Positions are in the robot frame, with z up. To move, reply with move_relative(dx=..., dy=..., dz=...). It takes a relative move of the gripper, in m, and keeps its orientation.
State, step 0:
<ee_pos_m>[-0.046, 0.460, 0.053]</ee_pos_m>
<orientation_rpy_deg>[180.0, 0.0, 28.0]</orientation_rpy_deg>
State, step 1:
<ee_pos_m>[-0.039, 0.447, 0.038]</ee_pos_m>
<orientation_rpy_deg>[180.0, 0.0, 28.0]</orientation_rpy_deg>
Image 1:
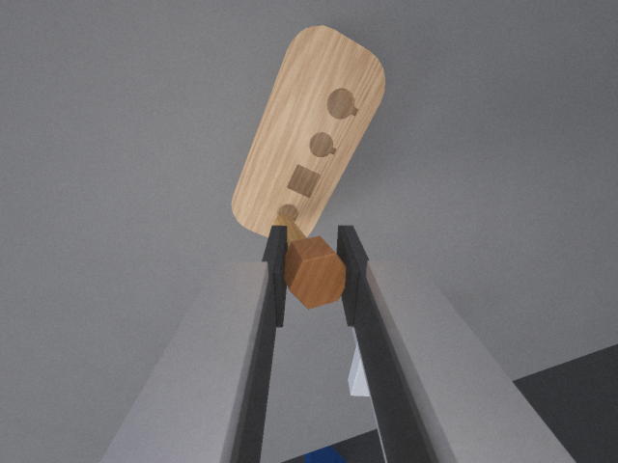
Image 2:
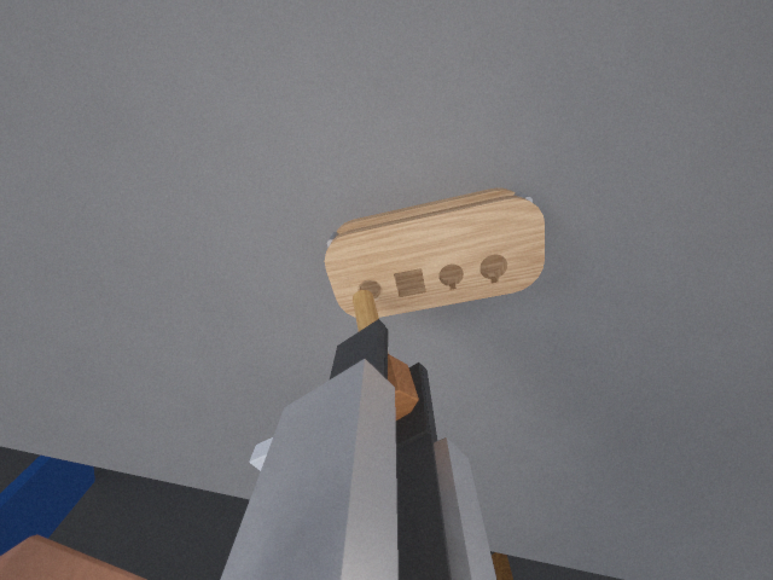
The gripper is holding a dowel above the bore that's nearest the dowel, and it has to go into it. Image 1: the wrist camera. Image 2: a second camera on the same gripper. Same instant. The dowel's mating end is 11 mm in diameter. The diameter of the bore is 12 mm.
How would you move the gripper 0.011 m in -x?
move_relative(dx=-0.011, dy=0.000, dz=0.000)
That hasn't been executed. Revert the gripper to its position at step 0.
move_relative(dx=-0.007, dy=0.013, dz=0.015)
